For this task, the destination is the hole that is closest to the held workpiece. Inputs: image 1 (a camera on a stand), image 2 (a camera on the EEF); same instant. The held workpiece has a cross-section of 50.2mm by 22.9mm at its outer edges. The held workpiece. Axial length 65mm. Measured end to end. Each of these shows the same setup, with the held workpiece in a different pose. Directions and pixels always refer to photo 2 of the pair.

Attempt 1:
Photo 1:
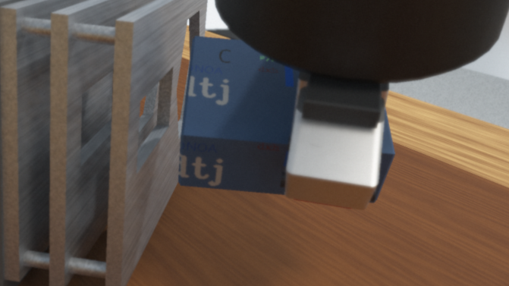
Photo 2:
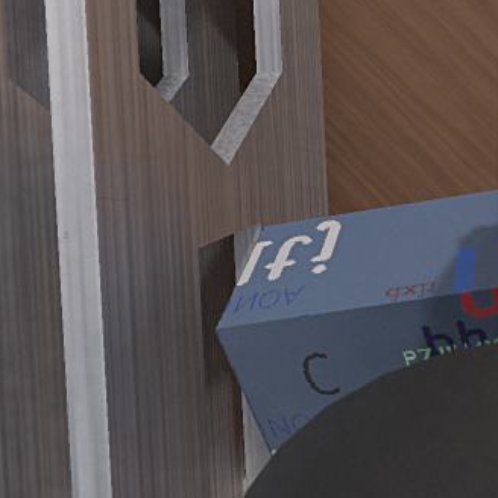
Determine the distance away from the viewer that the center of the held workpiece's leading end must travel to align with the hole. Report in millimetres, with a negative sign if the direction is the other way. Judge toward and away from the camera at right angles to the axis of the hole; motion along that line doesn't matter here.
+3.9
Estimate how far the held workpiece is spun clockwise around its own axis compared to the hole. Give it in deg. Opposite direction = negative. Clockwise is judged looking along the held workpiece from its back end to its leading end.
-25.7
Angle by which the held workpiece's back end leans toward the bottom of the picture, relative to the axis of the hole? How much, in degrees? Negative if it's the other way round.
-6.7

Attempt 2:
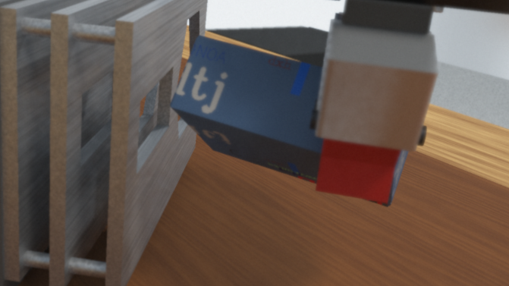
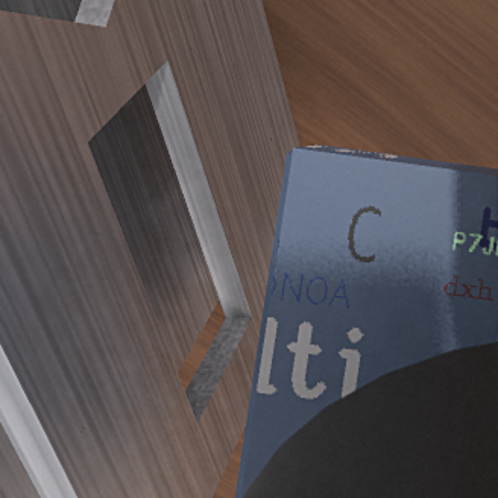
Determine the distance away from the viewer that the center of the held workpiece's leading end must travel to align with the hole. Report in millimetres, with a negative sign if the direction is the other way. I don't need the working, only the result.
+3.6
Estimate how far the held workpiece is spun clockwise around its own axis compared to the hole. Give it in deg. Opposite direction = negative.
+31.3
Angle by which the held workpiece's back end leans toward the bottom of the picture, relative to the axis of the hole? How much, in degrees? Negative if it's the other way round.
+8.5

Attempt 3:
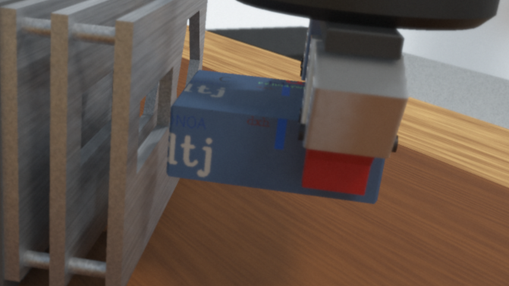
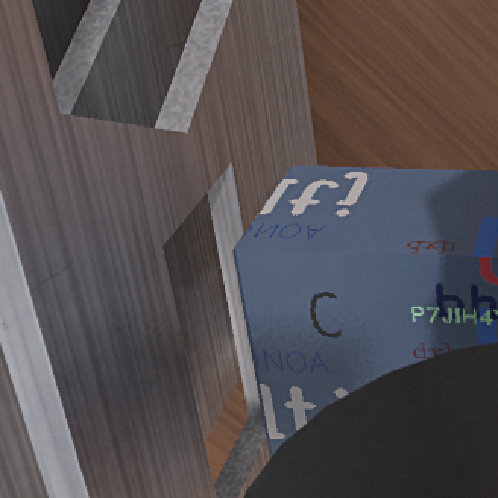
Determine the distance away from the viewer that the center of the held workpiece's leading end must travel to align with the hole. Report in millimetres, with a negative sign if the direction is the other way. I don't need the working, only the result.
+0.3
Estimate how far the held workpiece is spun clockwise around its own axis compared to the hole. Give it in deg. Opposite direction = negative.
0.0
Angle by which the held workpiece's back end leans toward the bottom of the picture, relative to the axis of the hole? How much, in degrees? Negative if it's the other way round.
0.0
